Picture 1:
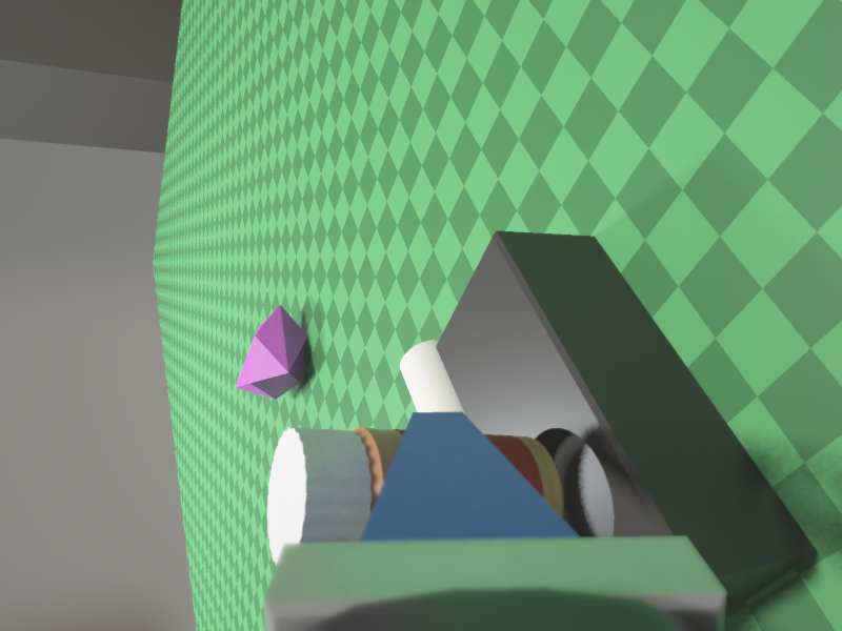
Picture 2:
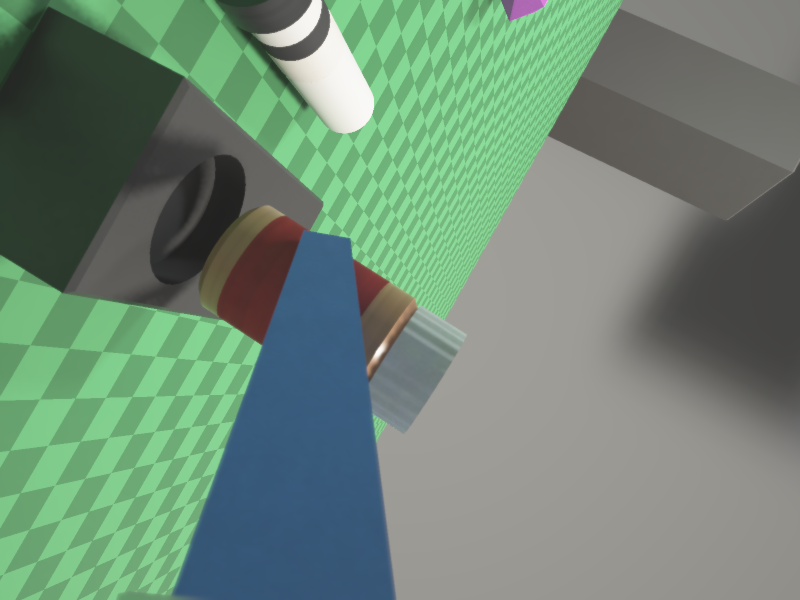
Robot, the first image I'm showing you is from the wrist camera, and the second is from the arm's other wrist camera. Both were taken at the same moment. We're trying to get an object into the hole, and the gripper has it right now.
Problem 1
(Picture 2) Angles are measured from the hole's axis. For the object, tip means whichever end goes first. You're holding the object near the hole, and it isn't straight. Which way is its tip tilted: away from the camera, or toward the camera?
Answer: toward

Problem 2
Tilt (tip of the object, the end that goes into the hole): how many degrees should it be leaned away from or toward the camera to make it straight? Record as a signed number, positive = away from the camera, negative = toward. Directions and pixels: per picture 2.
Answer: 7°

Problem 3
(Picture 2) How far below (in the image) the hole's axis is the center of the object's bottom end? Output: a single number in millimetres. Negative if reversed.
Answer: 2.8

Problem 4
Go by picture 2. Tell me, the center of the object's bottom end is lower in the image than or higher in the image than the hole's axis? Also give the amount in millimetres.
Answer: lower, 2.8 mm

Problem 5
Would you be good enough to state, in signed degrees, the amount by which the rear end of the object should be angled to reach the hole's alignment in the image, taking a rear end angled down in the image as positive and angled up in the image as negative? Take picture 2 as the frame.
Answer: -3°
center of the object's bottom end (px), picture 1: (531, 500)
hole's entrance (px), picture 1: (563, 501)
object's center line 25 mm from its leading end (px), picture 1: (428, 499)
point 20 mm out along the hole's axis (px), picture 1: (488, 513)
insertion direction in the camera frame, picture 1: [0.89, -0.01, 0.45]
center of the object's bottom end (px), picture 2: (231, 252)
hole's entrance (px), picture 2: (201, 221)
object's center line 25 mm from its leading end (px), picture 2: (323, 311)
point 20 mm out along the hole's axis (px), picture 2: (273, 261)
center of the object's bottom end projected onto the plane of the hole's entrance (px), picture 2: (195, 231)
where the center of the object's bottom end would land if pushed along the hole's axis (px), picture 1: (568, 494)
